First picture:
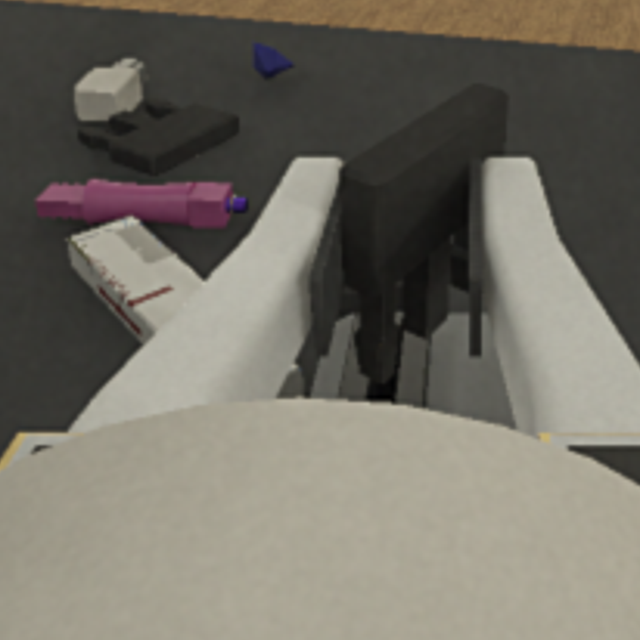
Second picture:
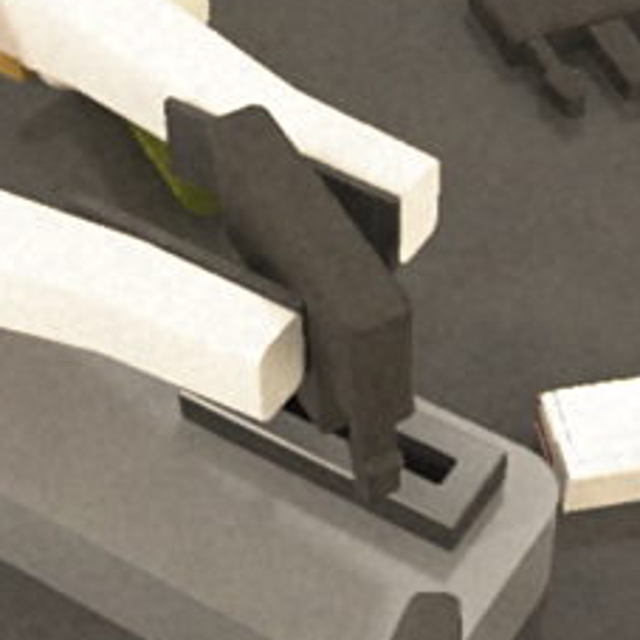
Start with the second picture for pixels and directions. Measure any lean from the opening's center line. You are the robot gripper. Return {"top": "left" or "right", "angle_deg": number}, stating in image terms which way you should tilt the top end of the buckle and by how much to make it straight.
{"top": "right", "angle_deg": 2}

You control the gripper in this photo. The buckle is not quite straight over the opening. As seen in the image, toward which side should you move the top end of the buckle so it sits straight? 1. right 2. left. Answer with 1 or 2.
1

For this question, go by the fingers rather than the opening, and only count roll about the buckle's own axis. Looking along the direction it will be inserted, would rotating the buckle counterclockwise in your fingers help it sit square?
Yes

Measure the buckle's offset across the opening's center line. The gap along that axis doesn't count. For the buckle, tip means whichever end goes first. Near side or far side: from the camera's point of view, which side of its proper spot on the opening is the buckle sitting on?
Near side

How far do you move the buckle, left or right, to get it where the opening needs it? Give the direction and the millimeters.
1.8 mm right

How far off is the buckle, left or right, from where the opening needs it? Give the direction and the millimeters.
1.8 mm left

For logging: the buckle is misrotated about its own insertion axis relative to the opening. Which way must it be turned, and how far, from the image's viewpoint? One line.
counterclockwise 30 degrees

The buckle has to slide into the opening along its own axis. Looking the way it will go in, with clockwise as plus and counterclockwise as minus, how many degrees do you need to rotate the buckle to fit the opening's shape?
-30°

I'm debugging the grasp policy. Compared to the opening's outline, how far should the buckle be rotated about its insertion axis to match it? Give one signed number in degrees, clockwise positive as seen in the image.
-30°
